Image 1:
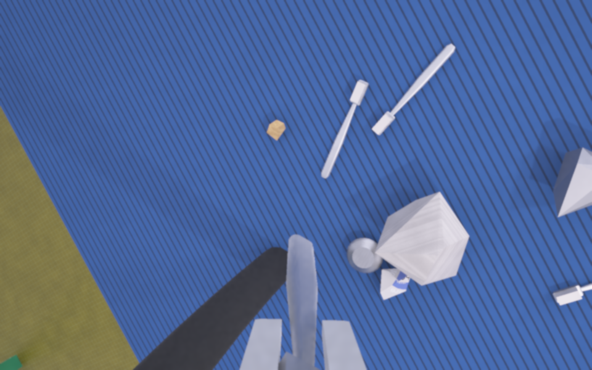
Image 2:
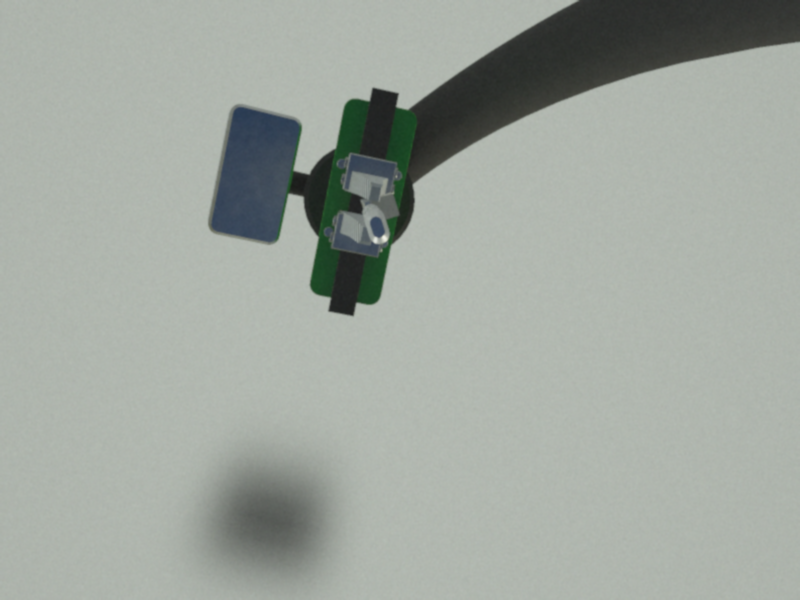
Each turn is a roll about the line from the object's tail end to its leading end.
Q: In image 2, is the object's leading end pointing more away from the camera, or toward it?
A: toward

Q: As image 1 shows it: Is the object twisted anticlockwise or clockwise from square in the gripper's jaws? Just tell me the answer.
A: clockwise

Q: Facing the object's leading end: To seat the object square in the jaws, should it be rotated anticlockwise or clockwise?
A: clockwise

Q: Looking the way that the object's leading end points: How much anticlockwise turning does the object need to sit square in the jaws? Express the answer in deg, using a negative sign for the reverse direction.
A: 29
